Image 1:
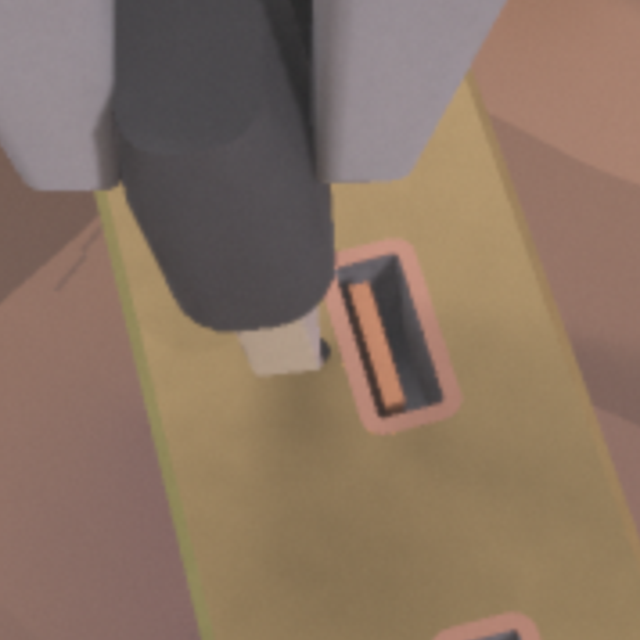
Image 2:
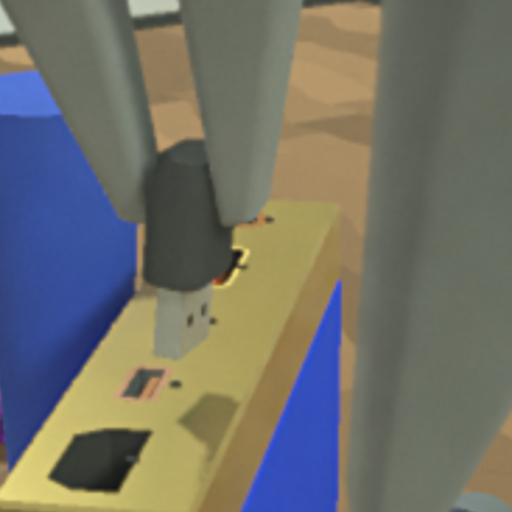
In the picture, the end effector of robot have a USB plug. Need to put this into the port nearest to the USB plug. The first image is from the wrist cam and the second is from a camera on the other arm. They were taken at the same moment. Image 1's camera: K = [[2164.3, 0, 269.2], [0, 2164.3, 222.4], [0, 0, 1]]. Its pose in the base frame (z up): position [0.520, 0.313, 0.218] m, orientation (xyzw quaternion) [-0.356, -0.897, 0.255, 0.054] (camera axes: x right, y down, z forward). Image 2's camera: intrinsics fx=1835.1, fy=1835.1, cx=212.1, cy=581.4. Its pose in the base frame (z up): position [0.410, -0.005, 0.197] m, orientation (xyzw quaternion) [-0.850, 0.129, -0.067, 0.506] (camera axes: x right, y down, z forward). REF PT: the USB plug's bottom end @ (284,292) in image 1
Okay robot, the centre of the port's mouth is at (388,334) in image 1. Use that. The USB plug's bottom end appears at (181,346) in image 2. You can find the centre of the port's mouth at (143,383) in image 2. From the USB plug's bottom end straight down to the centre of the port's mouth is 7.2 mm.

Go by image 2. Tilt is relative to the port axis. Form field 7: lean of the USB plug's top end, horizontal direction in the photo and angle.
Right, 5.4°

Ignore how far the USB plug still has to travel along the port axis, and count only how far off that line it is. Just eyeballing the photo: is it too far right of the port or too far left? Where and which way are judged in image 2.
It's too far right.

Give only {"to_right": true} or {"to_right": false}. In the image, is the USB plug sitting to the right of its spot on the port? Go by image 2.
{"to_right": true}

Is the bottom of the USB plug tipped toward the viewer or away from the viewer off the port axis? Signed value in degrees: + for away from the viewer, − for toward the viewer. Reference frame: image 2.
0.9

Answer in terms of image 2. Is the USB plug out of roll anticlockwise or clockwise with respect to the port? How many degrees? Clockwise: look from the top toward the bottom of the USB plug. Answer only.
Clockwise, 11.6 degrees

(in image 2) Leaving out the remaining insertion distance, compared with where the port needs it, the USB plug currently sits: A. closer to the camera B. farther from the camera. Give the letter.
A

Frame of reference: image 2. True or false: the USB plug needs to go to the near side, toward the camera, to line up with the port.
False

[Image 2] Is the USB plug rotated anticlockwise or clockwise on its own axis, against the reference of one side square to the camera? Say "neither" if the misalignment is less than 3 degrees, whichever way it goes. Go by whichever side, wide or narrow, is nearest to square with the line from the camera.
Clockwise
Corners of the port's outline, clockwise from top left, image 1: (333,268), (397,251), (445,402), (378,420)
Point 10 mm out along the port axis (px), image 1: (382,265)
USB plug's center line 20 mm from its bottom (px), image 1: (226,143)
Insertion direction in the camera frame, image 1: [0.08, 0.50, 0.86]
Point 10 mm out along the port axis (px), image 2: (141,324)
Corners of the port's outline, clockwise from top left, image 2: (138,368), (166,370), (149,399), (120,397)
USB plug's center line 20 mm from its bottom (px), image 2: (190,223)
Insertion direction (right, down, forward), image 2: [0.02, 0.88, 0.48]
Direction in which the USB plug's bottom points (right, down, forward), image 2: [-0.08, 0.87, 0.49]
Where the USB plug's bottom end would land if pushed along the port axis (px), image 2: (182,389)
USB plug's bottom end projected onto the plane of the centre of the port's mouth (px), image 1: (292,341)

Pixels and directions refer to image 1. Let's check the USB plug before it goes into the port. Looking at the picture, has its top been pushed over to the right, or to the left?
Left

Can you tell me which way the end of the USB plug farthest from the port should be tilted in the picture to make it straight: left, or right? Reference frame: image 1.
Right
